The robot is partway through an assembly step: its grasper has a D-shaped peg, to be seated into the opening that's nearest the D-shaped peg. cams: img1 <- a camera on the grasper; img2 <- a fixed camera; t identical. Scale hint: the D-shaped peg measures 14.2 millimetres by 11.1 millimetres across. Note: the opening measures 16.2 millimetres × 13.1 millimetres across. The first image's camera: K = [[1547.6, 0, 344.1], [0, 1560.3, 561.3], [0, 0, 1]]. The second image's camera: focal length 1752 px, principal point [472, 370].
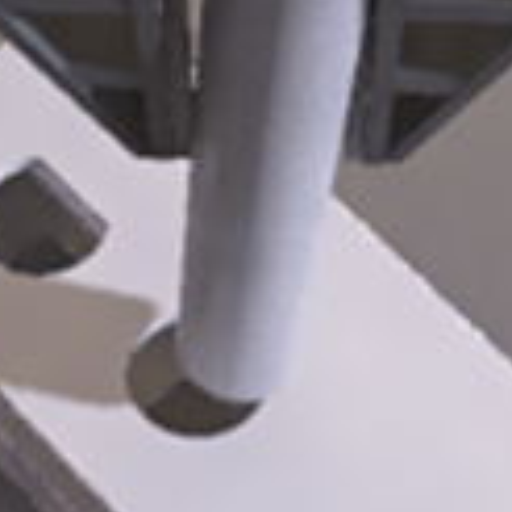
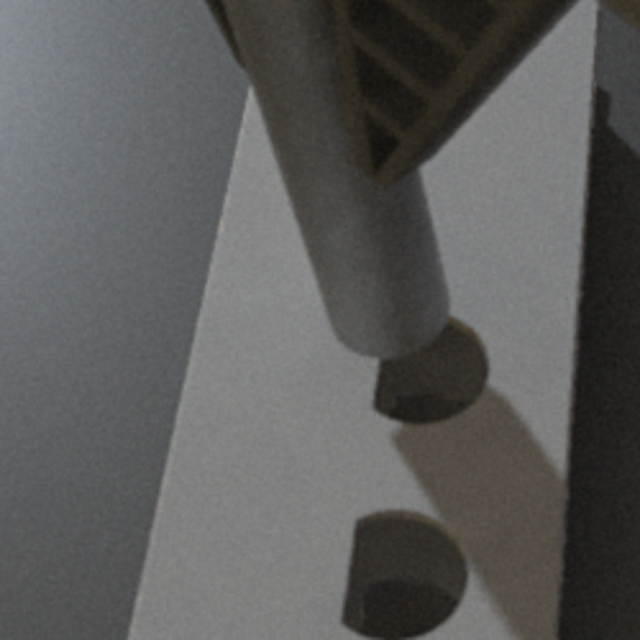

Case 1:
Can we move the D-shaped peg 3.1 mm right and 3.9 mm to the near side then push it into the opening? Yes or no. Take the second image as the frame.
No. Tilt the D-shaped peg's rear end 7° right, pivoting on its tip. Twist it 29° counterclockwise, as seen from its rear end. Then make that move, and slide it straight in.
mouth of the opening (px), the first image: [197, 372]
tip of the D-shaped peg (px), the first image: [241, 344]
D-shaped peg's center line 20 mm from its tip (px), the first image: [258, 229]
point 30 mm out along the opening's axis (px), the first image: [185, 220]
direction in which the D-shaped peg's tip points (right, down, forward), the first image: [-0.14, 0.43, 0.89]
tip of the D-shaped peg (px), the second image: [389, 308]
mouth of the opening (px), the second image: [421, 366]
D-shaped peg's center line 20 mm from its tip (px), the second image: [357, 195]
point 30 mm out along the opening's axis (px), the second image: [409, 201]
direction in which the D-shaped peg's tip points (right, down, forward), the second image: [0.13, 0.57, 0.81]
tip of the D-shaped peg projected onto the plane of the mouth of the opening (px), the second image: [392, 341]
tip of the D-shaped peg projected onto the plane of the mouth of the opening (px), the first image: [242, 372]
